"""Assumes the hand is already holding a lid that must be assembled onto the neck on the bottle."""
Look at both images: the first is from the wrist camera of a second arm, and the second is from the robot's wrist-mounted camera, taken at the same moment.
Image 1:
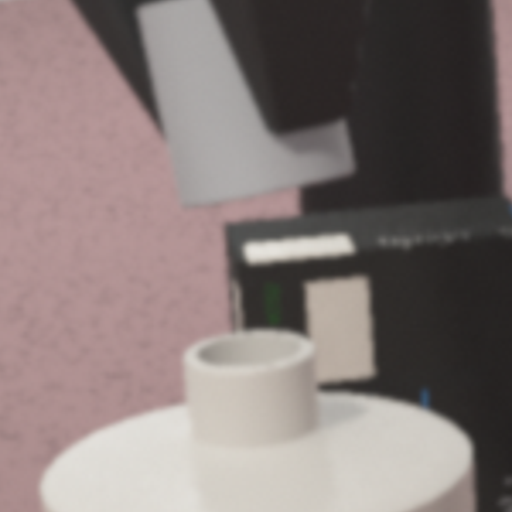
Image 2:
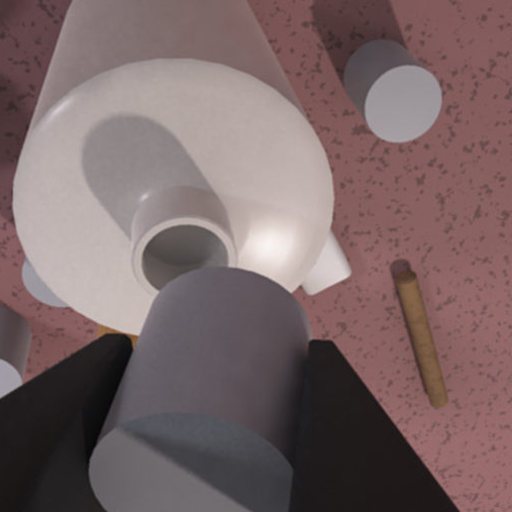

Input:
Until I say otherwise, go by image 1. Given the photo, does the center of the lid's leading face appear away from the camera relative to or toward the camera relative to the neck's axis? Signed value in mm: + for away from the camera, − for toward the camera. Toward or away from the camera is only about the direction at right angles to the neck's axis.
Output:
-3.2
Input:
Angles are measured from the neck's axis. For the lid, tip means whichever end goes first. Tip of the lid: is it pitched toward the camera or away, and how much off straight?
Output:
Toward, 12°
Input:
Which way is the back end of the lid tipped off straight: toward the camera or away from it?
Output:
The back end is tipped away from the camera.
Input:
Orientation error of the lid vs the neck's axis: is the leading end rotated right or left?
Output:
right
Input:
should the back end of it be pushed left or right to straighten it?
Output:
right
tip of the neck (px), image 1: (249, 350)
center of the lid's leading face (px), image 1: (268, 190)
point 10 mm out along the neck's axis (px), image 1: (242, 270)
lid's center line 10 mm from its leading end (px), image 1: (250, 107)
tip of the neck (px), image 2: (185, 262)
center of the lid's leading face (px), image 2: (230, 333)
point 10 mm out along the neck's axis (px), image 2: (189, 301)
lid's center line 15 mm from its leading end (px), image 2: (209, 421)
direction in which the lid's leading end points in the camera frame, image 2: [0.06, -0.57, 0.82]
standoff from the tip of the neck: 20.3 mm
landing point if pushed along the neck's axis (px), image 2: (215, 249)
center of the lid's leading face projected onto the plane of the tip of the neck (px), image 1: (280, 356)
